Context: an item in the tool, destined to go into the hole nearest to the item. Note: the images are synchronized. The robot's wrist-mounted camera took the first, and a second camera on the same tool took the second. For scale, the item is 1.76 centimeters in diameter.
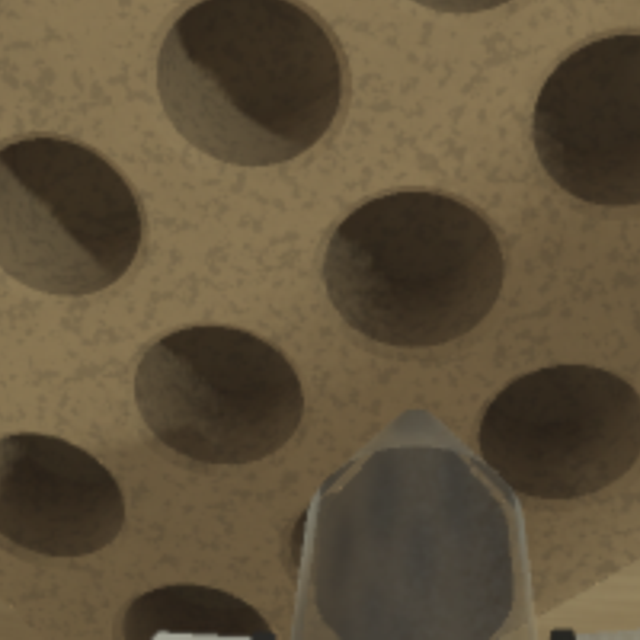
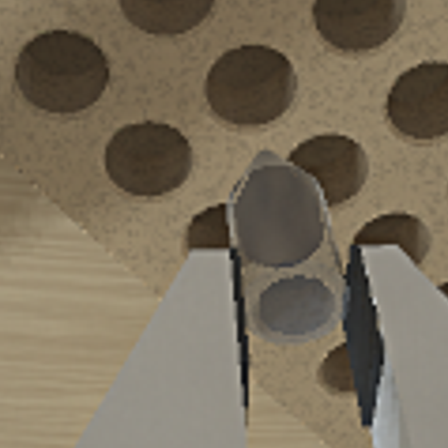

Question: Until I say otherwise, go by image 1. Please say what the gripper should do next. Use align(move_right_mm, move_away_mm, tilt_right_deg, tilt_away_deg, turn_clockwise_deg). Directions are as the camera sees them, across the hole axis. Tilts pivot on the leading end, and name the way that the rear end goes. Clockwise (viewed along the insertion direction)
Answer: align(-0.4, -1.0, 0, 0, 0)
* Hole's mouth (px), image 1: (413, 276)
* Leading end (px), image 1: (416, 427)
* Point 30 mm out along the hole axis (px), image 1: (411, 418)
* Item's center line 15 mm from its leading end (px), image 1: (415, 524)
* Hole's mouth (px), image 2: (251, 89)
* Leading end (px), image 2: (265, 159)
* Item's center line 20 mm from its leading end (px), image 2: (278, 219)
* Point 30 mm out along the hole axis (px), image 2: (267, 162)
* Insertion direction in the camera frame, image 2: [-0.05, -0.55, 0.83]
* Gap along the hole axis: 30.2 mm
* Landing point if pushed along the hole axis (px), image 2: (250, 85)
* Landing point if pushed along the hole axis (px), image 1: (417, 284)
